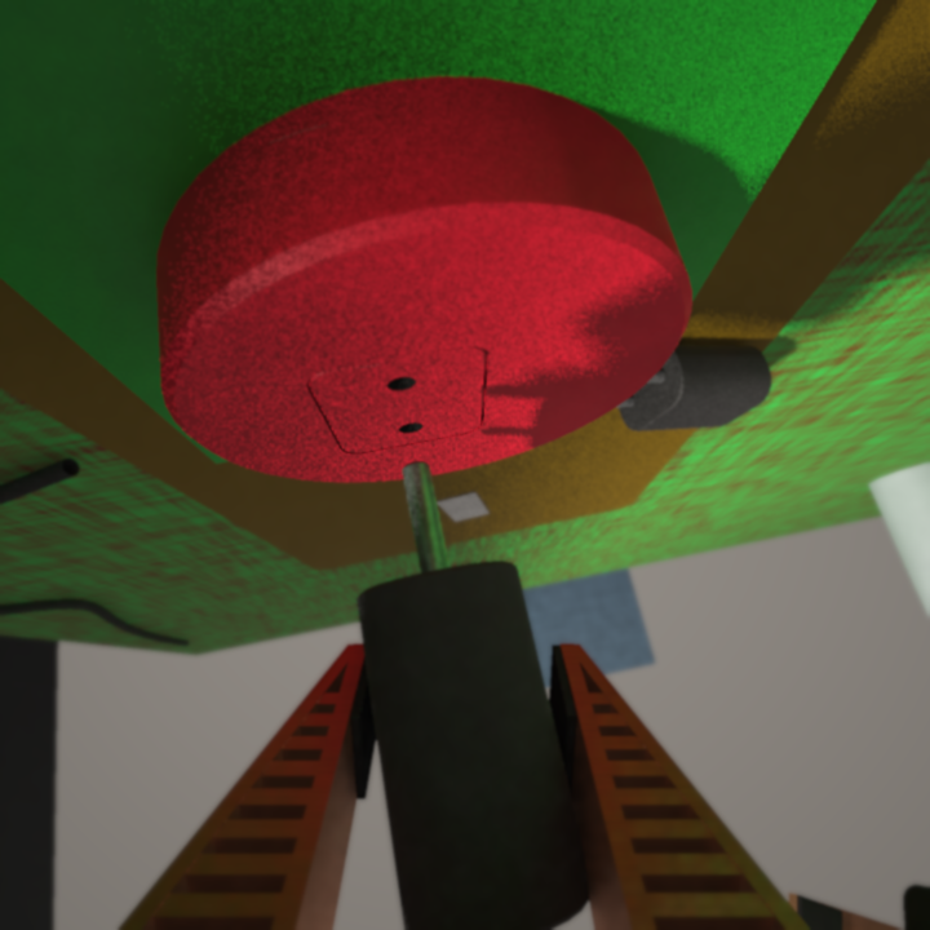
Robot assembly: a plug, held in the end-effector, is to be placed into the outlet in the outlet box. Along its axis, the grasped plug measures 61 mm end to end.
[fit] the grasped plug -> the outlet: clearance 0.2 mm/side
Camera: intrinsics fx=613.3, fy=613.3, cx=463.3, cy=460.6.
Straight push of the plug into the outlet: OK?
Yes. It's lined up and straight, so guide it straight in.

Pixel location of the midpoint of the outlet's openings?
x=406, y=407

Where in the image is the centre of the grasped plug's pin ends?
x=419, y=483

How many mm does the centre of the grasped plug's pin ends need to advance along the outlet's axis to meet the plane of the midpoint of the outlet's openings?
14.4 mm

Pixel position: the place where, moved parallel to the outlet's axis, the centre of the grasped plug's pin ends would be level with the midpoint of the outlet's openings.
x=405, y=407
